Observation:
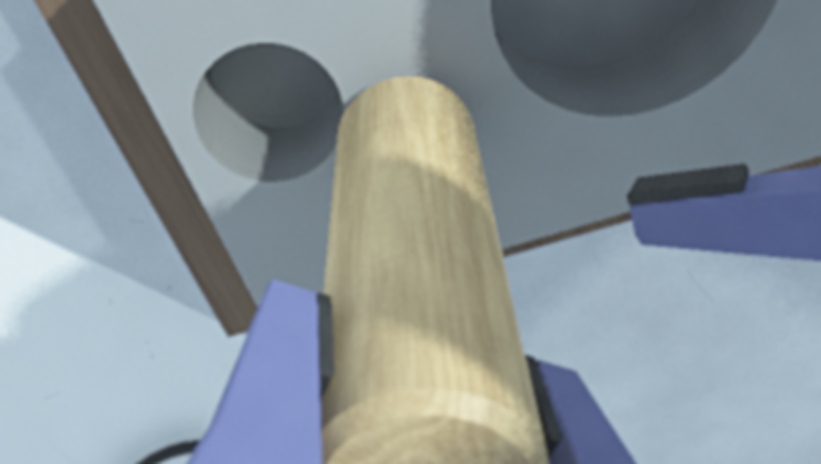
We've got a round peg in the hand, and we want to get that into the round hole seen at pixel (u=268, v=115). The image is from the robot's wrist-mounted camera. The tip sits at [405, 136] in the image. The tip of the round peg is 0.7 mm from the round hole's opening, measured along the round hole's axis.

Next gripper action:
Tilt the round peg's rear end 2° right, pivoting on its tip. Shift the round peg 29 mm left and 5 mm toward the camera. Then slide it straight in.
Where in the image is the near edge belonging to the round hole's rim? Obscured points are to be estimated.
[264, 42]
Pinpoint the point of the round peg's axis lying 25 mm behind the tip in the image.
[409, 196]
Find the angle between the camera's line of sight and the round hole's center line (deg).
25
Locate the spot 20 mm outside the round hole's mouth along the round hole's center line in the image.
[260, 159]
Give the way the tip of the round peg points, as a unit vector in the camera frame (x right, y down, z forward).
[0.08, -0.56, 0.83]
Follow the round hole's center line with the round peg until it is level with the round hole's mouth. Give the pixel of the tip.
[405, 135]
